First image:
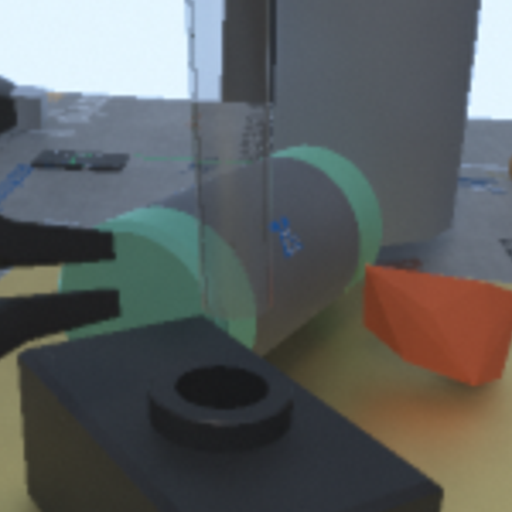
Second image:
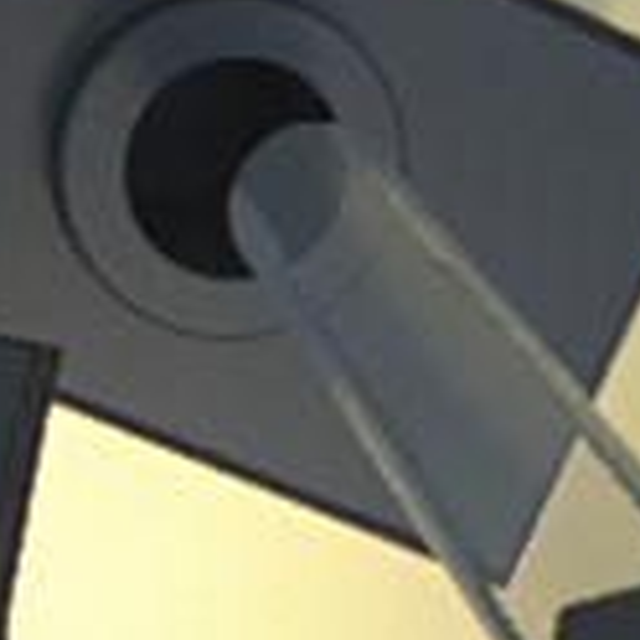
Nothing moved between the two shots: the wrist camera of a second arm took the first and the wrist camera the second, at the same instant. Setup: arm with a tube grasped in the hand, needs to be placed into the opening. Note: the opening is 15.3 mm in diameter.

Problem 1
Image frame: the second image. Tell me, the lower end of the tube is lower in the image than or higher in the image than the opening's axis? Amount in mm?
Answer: Higher, 0.1 mm
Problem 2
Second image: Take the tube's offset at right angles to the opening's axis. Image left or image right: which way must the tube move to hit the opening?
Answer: Image left
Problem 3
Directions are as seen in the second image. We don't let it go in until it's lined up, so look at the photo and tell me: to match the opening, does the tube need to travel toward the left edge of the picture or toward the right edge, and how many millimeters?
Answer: Toward the left edge, 2.0 mm
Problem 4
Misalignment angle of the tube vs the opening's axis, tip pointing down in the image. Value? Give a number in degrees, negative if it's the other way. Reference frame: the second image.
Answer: -6
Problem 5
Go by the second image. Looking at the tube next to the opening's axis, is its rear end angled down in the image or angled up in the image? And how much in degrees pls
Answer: Down, 6 degrees
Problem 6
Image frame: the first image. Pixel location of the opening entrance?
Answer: (221, 386)
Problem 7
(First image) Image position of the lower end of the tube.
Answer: (236, 303)
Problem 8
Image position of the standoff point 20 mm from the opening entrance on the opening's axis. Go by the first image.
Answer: (226, 270)
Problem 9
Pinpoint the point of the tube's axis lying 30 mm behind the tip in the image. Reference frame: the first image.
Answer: (230, 108)
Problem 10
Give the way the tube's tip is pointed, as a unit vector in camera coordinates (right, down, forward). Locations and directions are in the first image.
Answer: [0.01, 0.85, 0.52]
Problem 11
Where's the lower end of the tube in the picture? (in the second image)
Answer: (315, 206)
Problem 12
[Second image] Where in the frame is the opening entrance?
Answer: (236, 169)
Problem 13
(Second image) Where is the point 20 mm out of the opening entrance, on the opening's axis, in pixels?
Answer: (302, 224)
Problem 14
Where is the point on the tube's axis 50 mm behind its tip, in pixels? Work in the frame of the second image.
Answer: (525, 492)
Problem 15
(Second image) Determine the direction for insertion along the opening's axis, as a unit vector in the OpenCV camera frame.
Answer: [-0.29, -0.15, 0.94]
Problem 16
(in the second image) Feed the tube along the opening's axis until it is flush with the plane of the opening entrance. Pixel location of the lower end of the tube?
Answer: (265, 165)
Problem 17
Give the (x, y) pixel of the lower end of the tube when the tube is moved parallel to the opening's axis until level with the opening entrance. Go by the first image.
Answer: (232, 389)
